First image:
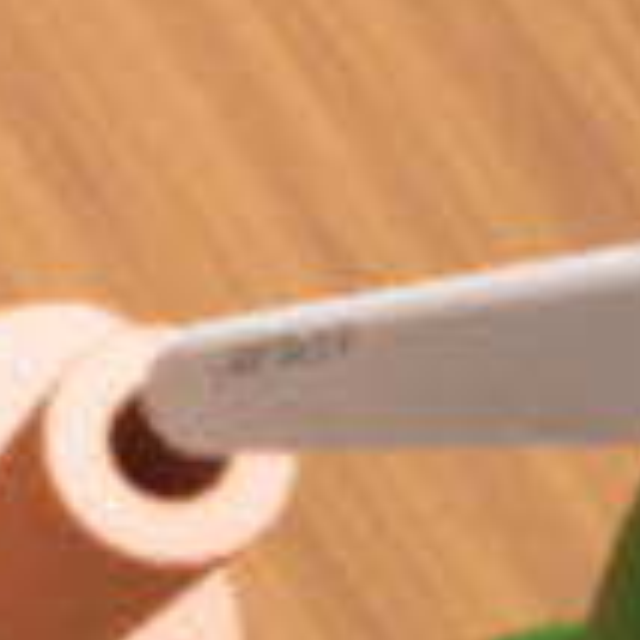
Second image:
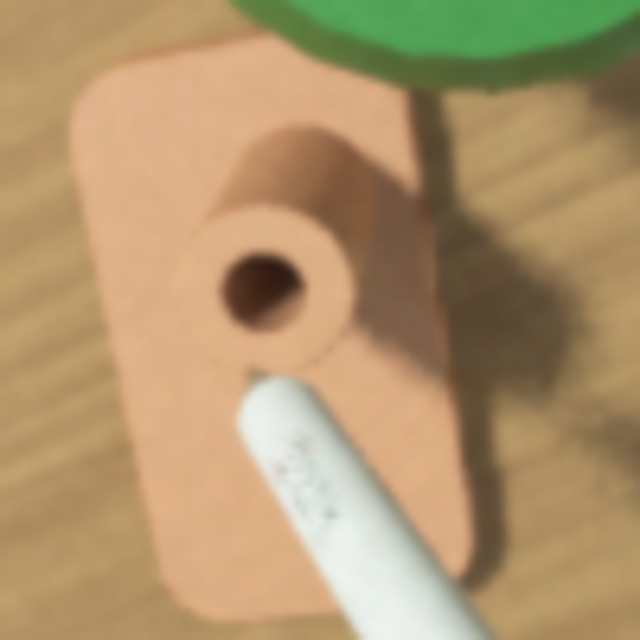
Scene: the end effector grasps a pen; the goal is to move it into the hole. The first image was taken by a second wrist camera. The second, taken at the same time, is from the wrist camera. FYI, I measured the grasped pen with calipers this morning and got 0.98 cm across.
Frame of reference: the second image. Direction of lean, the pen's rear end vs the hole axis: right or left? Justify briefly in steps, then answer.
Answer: Leading end at x=251, y=370
50 mm back along its center line: x=362, y=539
If it were straight, that would be at x=192, y=531
The difference has a component of 162.3 px right
At about 10.46 px/mm, that's 162.3 / 10.46 = 15.5 mm
Its rear end leans asin(15.5 / 50) = 18° that way, so its leading end points left
So: Right

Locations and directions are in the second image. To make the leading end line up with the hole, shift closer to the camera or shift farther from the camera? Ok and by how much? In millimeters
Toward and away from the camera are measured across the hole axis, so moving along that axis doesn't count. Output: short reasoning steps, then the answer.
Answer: The second image: leading end at x=251, y=370, hole at x=264, y=294
The first image: leading end at x=138, y=396, hole at x=170, y=443
Let g be the gap along the axis, d the offset away from the second image's camera, and s the offset to the right in the second image
s ≈ 1.9 mm
In the second image it looks 9.0 mm out along the axis: 0.29 g + 0.96 d - 0.01 s = 9.0
In the first image it looks 1.0 mm out along the axis: 0.46 g - 0.42 d - 0.79 s = 1.0
Solving: g = 11.0 mm, d = 6.1 mm
So: 6.1 mm closer
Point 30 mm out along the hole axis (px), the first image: x=309, y=306
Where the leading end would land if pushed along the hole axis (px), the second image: x=261, y=343
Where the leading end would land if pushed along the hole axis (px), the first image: x=96, y=441

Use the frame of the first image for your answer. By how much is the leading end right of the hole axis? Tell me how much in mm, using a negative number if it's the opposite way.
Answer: -6.3

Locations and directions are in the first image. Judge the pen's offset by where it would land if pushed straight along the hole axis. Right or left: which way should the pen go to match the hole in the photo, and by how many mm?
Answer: Right, 6.3 mm
